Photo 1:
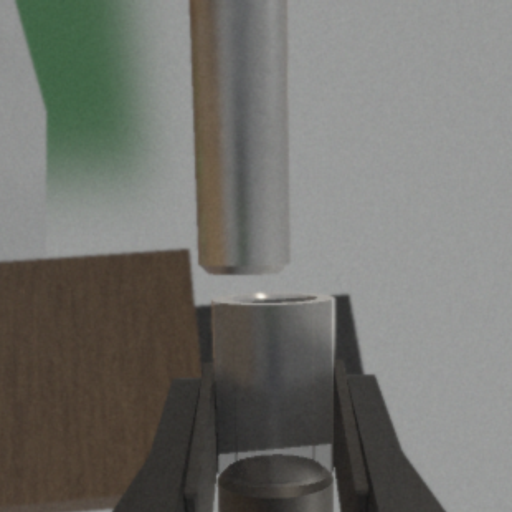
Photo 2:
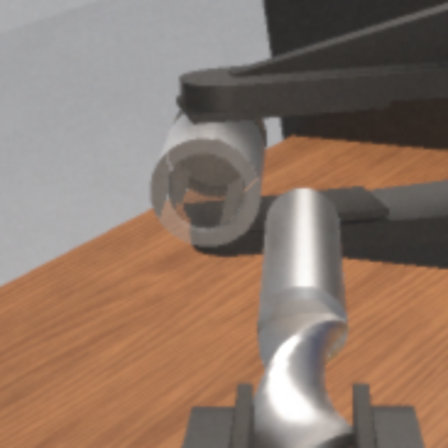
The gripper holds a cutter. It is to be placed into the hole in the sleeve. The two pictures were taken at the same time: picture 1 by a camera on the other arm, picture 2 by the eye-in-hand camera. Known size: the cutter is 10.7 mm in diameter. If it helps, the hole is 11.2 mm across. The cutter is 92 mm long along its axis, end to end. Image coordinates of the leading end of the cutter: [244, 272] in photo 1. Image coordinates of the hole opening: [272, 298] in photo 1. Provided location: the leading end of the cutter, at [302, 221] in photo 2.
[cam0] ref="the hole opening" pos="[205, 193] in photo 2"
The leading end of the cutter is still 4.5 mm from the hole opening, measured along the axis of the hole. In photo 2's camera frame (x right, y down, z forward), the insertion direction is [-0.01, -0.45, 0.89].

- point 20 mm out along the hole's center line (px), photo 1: [270, 143]
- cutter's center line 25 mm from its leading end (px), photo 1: [239, 41]
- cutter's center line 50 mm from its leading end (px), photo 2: [302, 362]
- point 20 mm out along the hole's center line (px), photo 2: [194, 236]
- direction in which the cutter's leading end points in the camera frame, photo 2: [-0.01, -0.45, 0.89]
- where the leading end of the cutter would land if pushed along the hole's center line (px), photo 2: [302, 212]
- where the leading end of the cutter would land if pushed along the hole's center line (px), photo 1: [245, 310]
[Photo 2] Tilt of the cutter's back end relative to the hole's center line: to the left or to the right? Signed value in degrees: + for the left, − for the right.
0
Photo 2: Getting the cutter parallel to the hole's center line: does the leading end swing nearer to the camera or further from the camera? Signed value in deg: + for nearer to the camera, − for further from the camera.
0
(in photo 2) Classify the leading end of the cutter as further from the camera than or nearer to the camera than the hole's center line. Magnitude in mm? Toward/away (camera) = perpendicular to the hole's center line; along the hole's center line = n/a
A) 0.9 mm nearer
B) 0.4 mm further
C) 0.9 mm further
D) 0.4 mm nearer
C
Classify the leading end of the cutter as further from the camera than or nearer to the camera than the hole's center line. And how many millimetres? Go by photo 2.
further, 0.9 mm
